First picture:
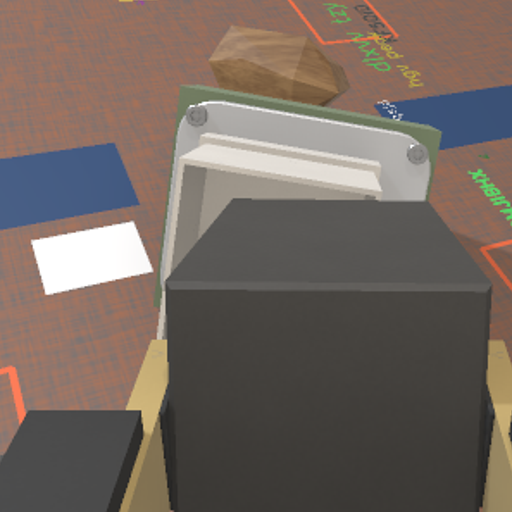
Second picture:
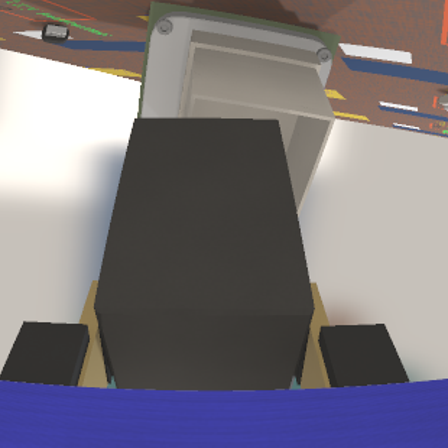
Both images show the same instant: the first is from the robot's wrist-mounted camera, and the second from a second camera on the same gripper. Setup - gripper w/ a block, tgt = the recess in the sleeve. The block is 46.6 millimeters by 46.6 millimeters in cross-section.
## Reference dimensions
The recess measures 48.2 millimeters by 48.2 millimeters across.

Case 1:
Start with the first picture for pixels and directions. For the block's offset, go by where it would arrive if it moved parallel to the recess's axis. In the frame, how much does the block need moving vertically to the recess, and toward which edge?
2.9 mm, toward the top edge
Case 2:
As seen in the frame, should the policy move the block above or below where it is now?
Above
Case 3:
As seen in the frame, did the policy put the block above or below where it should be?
Below
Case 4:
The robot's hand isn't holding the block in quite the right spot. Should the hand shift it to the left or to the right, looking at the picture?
It should shift it to the left.
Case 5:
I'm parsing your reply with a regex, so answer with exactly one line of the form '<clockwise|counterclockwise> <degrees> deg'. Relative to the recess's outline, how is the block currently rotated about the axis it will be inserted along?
counterclockwise 9 deg
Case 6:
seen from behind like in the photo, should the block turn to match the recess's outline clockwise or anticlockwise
clockwise
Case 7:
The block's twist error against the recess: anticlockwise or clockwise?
The twist error is anticlockwise.
